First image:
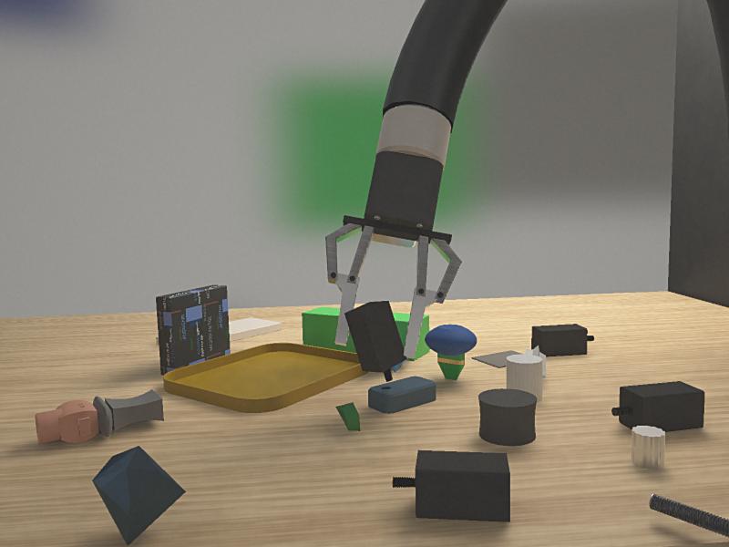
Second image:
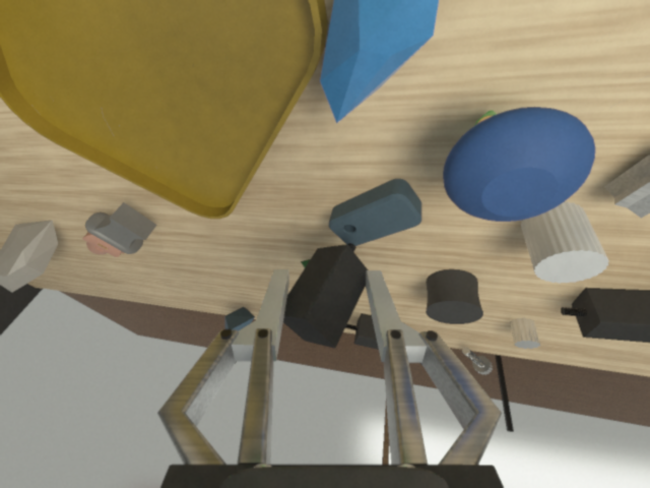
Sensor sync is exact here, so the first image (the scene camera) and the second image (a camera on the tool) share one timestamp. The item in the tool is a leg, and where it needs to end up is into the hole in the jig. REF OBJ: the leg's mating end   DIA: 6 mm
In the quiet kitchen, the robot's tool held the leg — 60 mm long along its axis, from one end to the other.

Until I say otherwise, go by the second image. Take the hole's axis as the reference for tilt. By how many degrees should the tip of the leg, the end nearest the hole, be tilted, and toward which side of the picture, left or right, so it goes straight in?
16° to the left
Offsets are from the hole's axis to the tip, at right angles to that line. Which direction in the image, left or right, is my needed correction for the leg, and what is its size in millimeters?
Left, 3 mm
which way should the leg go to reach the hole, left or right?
left
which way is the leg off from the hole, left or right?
right
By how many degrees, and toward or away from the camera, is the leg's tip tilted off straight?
2 degrees, toward the camera.
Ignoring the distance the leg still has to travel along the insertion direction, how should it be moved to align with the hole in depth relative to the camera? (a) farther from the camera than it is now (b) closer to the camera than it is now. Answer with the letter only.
b
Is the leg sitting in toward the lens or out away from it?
out
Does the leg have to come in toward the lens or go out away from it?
in
